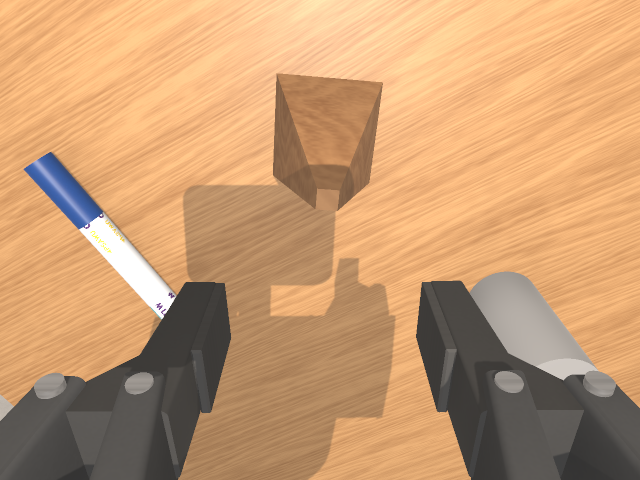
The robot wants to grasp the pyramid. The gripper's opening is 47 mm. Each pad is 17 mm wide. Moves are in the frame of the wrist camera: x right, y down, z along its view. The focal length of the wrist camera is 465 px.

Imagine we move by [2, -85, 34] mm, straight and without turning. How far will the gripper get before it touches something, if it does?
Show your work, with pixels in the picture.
Path of the gripper's tip: [323, 310] to [328, 27]
Height above the table: 149 mm to 80 mm
Nothing is in the way.
Answer: All the way

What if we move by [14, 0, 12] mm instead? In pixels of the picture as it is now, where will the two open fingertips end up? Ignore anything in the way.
[286, 304] and [459, 303]

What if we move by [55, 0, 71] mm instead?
[401, 283] and [518, 283]
